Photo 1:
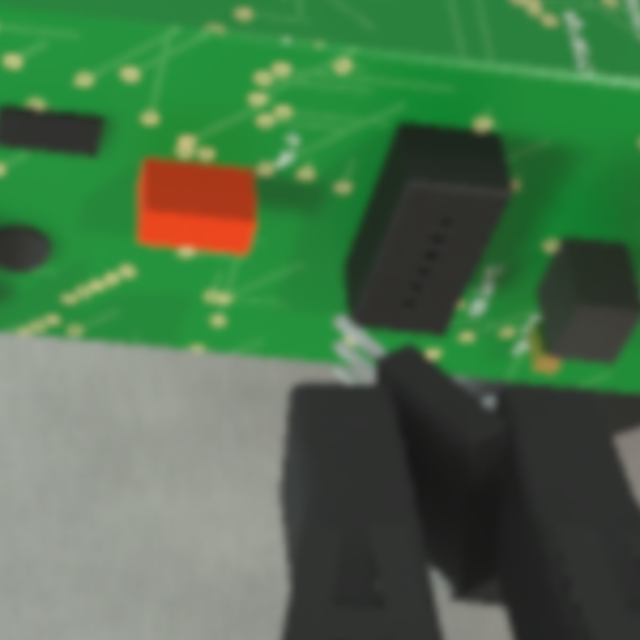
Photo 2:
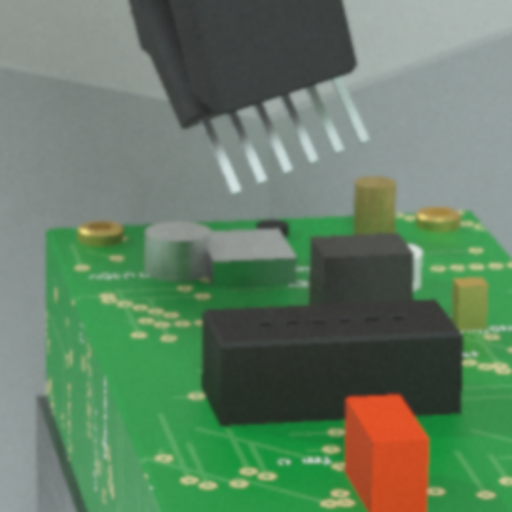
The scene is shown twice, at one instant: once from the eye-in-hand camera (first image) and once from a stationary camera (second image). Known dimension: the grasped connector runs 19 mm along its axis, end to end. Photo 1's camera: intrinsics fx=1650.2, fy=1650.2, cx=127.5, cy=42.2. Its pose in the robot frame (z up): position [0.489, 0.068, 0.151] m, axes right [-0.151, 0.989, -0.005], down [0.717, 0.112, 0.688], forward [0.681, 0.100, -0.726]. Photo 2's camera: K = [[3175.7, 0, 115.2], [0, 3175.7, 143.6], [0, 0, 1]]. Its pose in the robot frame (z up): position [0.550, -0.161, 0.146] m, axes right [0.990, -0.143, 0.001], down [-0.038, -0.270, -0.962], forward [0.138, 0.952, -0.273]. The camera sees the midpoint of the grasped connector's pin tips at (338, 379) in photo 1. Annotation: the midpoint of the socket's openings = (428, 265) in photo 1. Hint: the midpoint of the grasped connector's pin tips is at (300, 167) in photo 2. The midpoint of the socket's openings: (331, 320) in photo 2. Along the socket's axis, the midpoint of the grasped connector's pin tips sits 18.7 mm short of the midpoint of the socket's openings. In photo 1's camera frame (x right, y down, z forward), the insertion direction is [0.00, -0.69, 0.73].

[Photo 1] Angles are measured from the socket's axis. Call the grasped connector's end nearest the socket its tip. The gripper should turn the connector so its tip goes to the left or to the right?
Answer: So the tip goes to the right.

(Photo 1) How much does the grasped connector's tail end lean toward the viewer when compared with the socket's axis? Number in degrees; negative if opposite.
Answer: 11.1

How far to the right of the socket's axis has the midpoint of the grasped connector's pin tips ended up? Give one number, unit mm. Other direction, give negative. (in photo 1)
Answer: -10

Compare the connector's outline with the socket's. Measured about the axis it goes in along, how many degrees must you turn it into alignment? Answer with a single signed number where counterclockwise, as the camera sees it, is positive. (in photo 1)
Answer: -7.3 degrees

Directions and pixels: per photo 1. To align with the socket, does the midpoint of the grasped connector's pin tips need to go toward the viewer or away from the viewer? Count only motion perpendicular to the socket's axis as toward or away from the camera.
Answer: Away
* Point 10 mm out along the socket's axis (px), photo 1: (441, 349)
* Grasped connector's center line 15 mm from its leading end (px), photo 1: (449, 480)
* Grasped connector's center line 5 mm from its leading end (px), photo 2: (278, 115)
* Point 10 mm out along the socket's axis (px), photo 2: (333, 218)
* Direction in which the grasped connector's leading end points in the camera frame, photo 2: [0.39, 0.91, -0.16]
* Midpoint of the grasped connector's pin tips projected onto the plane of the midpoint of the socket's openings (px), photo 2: (297, 366)
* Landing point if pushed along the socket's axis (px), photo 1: (321, 215)
